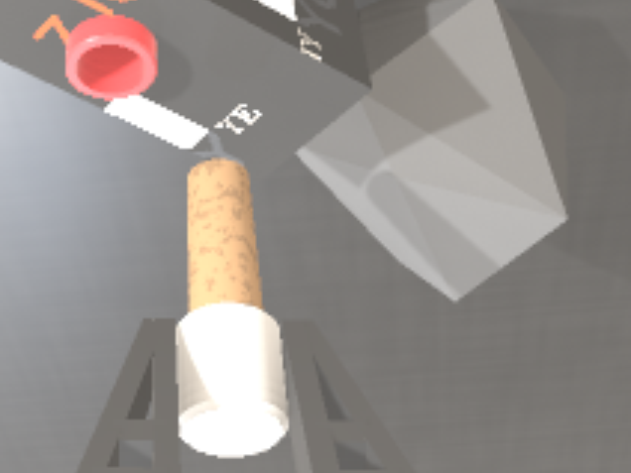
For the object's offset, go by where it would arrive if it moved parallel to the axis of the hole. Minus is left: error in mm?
18.1 mm

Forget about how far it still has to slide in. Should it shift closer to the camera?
Yes

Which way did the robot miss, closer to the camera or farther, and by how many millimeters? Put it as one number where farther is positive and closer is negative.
+20.3 mm

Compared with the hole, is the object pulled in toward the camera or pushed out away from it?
Pushed out
